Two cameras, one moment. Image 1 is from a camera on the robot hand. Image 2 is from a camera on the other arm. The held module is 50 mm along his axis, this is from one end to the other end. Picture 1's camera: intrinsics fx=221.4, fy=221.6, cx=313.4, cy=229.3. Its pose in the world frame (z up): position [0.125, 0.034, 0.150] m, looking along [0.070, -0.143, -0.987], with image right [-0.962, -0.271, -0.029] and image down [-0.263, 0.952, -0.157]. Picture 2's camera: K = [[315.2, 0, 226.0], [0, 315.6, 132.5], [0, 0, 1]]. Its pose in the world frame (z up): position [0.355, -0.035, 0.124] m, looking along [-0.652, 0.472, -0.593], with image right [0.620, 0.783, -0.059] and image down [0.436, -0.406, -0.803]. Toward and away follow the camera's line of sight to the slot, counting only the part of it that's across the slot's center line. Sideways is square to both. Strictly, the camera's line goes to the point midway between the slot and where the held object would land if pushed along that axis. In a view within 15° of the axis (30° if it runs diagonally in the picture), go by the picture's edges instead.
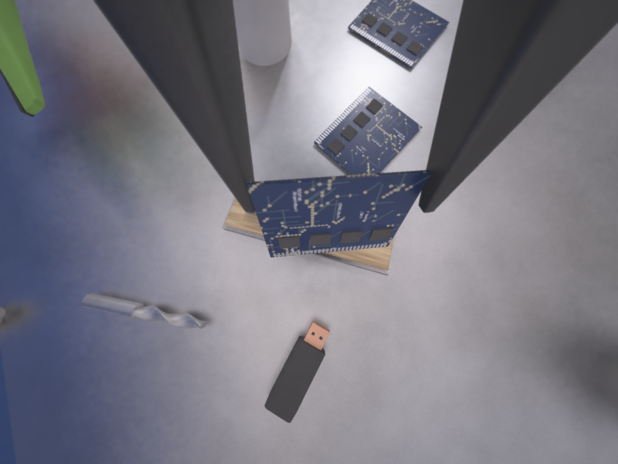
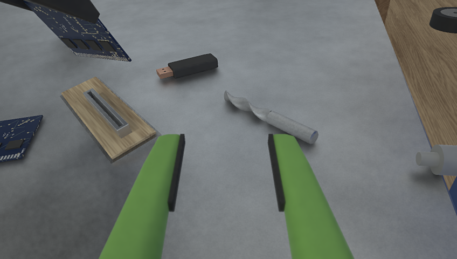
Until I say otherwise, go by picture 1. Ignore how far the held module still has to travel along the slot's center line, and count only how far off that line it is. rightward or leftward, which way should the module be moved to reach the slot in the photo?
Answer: leftward

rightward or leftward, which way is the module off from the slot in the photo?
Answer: rightward

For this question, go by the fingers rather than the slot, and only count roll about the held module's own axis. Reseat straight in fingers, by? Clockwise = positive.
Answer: +6.5°

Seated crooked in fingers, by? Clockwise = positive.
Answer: -6.5°

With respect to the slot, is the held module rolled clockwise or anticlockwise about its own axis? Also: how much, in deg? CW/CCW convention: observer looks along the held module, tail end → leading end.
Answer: 22.0° anticlockwise

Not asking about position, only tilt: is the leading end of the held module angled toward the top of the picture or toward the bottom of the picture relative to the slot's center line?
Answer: down

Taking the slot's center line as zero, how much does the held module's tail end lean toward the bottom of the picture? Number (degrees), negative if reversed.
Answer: -17.1

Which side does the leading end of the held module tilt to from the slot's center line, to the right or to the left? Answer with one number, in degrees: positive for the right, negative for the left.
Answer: -0.4

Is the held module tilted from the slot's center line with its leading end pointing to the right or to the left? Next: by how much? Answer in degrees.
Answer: 0.4° left

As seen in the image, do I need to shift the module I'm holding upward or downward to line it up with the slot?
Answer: upward
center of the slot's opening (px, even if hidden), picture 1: (294, 216)
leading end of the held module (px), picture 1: (330, 250)
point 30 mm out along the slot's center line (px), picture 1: (290, 196)
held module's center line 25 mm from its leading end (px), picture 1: (334, 222)
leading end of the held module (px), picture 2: (102, 58)
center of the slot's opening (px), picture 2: (103, 106)
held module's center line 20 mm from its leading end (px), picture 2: (84, 37)
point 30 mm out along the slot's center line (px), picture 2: (83, 69)
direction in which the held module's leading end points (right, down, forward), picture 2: [0.33, 0.53, 0.78]
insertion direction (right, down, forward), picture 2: [0.16, 0.74, 0.65]
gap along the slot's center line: 2.08 cm
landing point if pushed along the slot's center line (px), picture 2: (113, 81)
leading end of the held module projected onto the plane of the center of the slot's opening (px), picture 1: (327, 257)
